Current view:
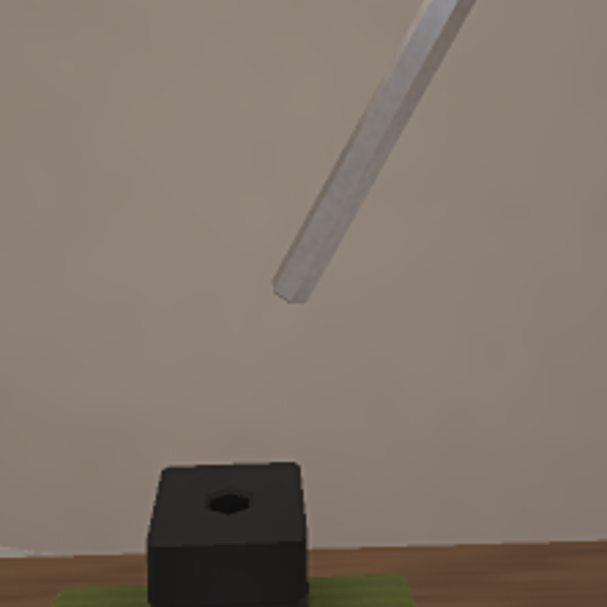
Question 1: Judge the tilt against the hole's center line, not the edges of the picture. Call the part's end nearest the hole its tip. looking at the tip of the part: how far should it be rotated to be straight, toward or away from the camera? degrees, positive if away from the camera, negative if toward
-14°
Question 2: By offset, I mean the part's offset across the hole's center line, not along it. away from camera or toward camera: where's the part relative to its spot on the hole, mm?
toward camera, 4.9 mm
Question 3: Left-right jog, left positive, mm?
5.3 mm
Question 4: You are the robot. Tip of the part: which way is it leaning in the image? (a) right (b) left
b
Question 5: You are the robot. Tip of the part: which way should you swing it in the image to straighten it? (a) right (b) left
a
